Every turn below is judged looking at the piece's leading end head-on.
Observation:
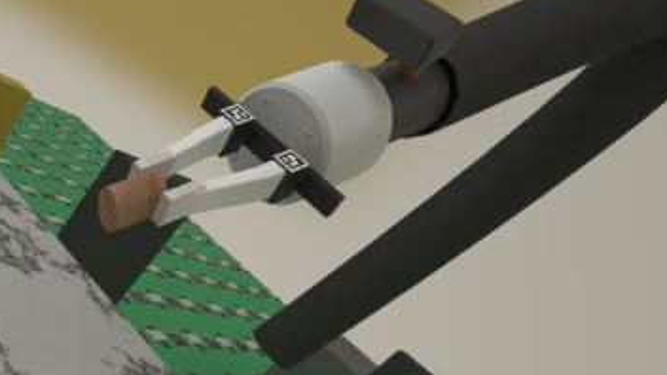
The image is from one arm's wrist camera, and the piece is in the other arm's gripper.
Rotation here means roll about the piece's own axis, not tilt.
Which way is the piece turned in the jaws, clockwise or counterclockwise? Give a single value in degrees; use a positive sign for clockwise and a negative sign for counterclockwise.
-28.4

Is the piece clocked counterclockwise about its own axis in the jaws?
yes

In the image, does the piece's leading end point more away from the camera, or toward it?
toward
